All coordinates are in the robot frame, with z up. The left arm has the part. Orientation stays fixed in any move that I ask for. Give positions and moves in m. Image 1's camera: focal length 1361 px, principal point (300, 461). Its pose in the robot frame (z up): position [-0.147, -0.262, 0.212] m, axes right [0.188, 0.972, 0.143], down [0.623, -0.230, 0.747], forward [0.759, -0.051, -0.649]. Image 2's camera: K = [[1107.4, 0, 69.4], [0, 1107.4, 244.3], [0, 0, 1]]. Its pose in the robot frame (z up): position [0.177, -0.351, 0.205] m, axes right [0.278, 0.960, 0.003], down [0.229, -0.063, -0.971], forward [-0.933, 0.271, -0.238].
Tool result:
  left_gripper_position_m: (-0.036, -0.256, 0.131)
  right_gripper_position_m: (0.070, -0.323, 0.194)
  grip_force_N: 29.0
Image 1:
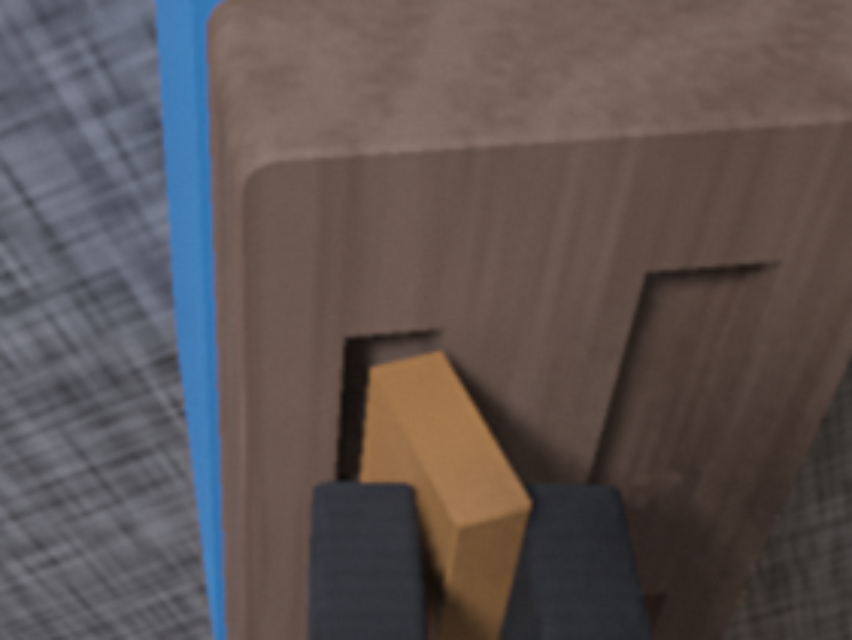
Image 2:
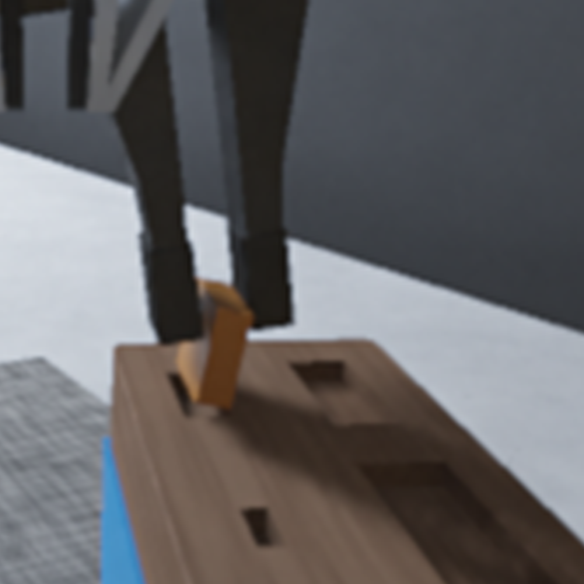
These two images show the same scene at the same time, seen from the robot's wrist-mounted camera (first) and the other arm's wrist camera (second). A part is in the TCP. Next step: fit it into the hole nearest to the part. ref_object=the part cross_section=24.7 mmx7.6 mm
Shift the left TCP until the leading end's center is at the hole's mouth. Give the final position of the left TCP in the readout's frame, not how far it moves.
(-0.037, -0.257, 0.129)
